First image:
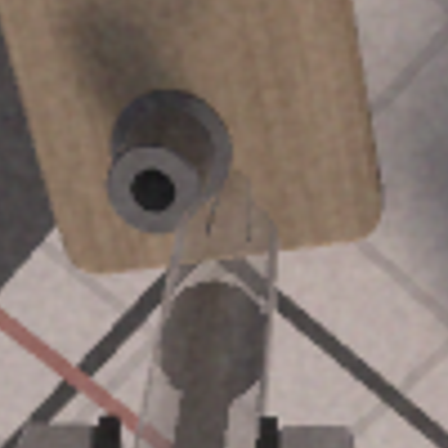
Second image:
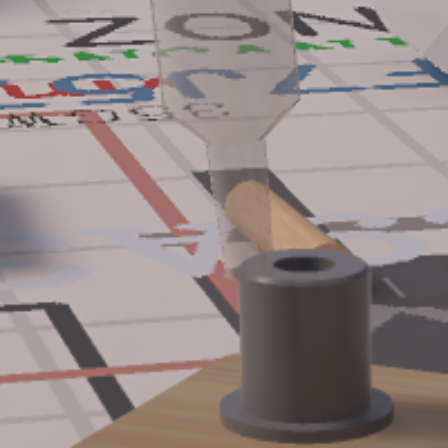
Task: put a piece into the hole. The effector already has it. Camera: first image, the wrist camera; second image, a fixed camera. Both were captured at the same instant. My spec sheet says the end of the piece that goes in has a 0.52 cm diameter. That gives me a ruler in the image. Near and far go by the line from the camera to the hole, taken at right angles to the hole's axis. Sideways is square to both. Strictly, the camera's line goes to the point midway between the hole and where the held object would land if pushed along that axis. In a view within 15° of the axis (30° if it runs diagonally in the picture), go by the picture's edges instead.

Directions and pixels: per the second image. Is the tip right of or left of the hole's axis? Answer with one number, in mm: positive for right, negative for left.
-5

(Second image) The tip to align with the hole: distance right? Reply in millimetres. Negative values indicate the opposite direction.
5

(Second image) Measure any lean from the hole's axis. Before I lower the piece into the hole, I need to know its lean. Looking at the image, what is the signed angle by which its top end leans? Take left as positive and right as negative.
5°

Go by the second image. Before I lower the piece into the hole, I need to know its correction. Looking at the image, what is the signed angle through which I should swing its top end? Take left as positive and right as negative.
-5°

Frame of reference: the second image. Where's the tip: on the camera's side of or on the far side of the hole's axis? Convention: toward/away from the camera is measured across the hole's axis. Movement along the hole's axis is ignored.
Camera's side

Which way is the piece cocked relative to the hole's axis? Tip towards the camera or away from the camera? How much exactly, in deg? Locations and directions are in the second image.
Away, 1 degree

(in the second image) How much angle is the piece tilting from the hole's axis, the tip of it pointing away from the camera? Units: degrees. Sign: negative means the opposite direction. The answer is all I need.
1
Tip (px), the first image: [235, 186]
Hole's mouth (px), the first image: [153, 190]
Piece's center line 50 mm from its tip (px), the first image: [204, 411]
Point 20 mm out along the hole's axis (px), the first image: [122, 258]
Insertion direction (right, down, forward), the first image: [0.08, -0.56, 0.82]
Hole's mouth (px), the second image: [304, 264]
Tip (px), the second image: [249, 274]
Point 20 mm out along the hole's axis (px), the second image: [300, 40]
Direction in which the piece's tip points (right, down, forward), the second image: [0.06, 0.92, 0.39]
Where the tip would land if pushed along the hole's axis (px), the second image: [250, 292]
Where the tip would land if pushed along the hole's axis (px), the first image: [236, 181]
